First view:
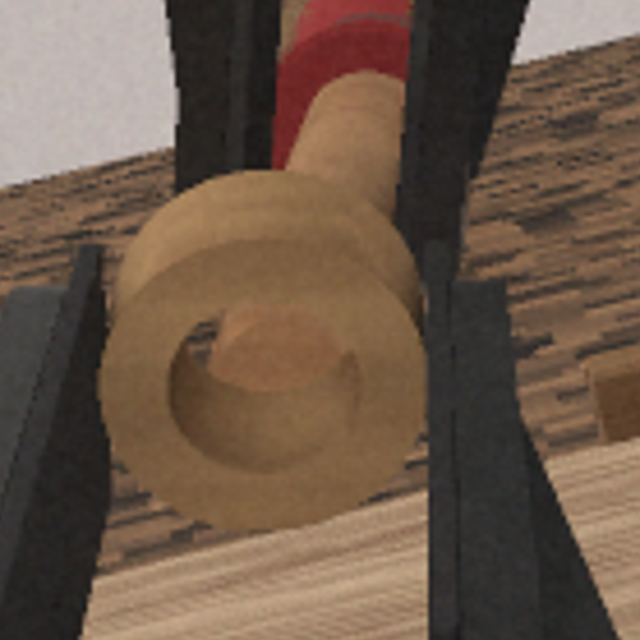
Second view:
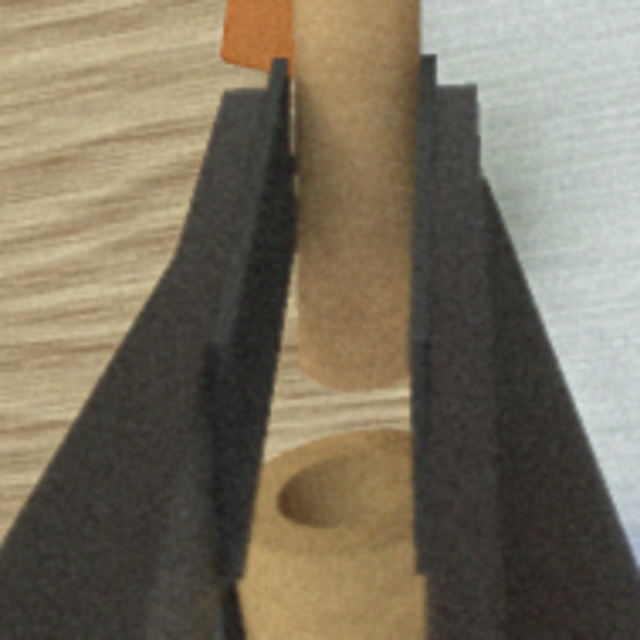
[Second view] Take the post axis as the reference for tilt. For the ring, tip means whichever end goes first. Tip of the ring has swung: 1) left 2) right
1

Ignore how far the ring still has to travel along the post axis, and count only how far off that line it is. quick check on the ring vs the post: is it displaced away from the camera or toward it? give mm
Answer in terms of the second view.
toward the camera, 7.4 mm

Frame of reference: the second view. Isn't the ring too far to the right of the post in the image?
No

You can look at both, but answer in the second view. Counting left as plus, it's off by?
1.1 mm
